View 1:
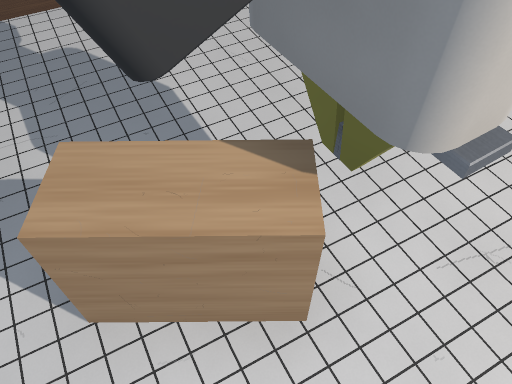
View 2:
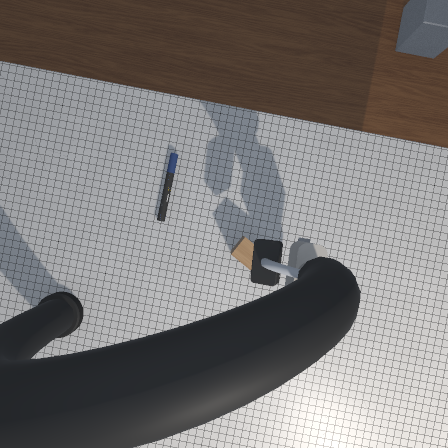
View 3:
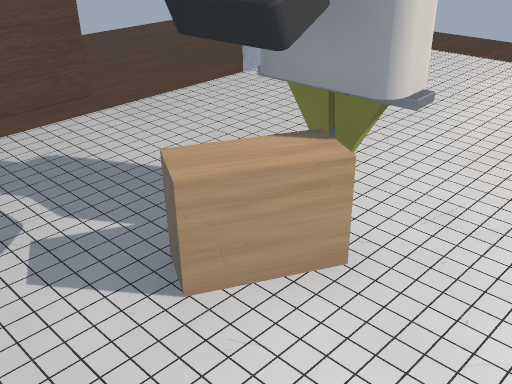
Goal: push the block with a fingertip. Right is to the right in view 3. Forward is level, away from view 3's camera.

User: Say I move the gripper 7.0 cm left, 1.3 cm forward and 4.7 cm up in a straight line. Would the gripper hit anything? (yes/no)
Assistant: no
